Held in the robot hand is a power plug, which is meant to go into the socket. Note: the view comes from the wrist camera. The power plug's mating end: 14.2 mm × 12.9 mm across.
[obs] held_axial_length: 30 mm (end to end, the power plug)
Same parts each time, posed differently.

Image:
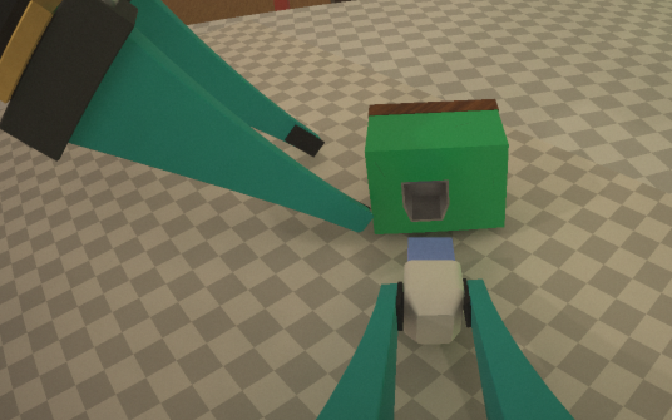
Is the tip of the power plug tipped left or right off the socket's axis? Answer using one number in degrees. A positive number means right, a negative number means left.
-1

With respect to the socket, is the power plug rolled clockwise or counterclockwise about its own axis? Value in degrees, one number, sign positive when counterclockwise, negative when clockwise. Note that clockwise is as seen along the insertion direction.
-5

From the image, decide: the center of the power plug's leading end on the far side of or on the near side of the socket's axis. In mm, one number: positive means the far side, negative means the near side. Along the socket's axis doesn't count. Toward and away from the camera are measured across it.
+6.2

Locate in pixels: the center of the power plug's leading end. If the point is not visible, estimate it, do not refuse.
[428, 255]

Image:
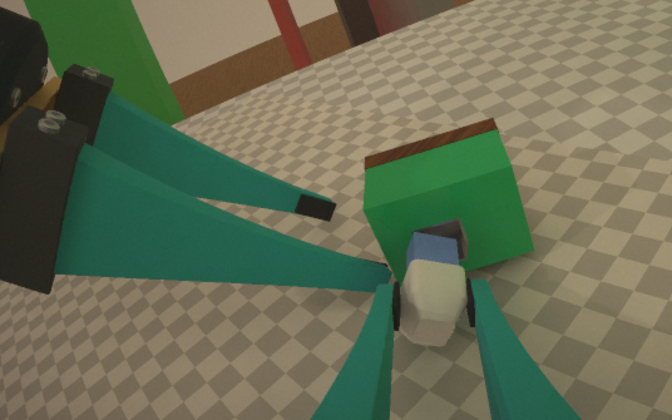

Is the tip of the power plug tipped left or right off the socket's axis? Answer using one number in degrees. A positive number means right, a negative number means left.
+3

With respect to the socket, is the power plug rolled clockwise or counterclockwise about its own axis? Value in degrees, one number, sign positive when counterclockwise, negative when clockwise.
-33

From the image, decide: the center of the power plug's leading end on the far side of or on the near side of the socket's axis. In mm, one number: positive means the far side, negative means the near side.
+0.9

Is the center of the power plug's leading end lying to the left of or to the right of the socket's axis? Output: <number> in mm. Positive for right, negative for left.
-4.5

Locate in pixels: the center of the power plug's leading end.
[428, 251]

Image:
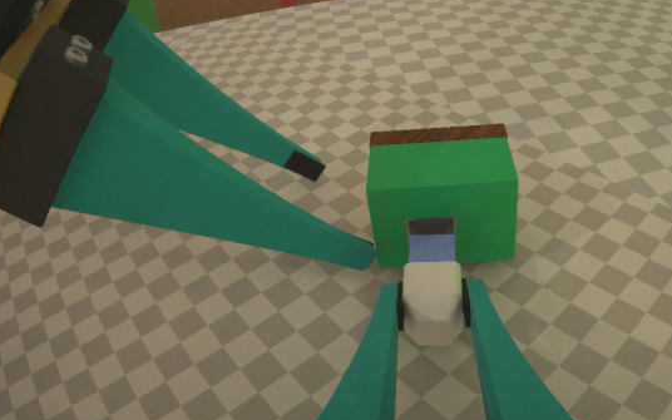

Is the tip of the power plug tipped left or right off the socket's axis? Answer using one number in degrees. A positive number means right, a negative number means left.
+2

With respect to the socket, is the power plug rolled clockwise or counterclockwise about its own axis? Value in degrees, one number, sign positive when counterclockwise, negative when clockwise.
-1

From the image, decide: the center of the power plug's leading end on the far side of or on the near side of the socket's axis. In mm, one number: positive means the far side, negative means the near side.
0.0

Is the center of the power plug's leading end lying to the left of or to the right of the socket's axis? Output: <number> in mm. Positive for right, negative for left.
0.0

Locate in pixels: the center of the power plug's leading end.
[432, 251]

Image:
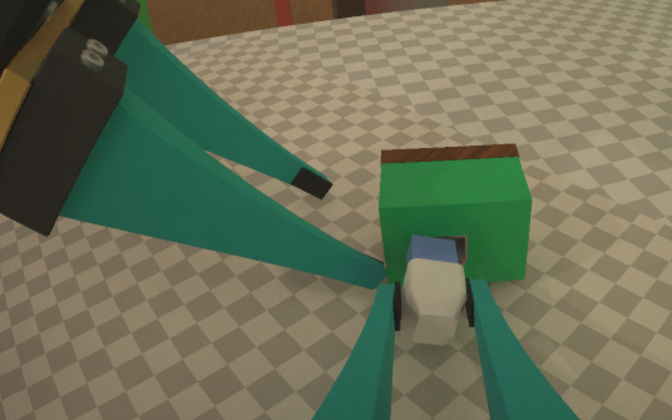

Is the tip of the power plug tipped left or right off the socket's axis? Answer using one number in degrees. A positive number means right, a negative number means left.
0

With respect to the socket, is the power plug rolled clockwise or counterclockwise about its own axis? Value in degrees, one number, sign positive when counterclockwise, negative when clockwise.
-15

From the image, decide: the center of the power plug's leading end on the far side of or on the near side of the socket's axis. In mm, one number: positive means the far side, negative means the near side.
-2.0

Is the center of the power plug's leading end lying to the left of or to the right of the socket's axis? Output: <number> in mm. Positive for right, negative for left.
-4.4

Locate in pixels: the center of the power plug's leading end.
[428, 255]
